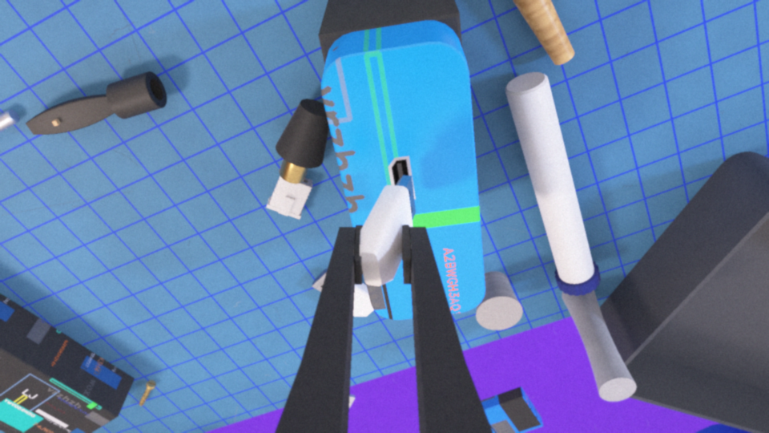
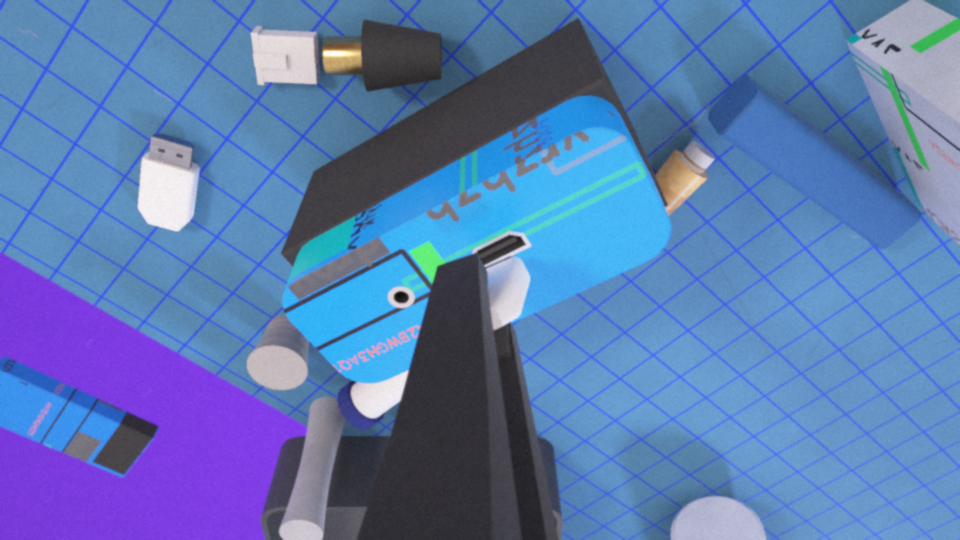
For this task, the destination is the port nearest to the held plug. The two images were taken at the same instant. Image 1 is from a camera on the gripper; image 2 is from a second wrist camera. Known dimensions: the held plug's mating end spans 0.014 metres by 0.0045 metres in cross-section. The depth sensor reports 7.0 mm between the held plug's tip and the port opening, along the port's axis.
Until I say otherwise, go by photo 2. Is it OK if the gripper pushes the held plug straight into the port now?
No. Tilt the held plug's rear end 9° right and 16° farther from the camera, pivoting on its tip. Shift the held plug 2 mm closer to the camera. Then guide it straight in.
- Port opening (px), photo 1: (401, 179)
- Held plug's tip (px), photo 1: (407, 193)
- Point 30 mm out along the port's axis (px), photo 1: (404, 234)
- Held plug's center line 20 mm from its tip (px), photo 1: (388, 232)
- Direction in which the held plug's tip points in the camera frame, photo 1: [0.30, -0.59, 0.75]
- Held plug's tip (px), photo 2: (497, 270)
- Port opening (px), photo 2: (498, 249)
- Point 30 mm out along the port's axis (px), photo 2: (501, 319)
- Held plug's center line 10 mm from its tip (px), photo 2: (492, 283)
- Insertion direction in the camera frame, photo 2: [-0.01, -0.58, 0.82]
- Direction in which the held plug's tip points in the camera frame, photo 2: [0.16, -0.33, 0.93]
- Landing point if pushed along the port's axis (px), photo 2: (496, 255)
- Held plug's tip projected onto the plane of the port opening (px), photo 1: (406, 181)
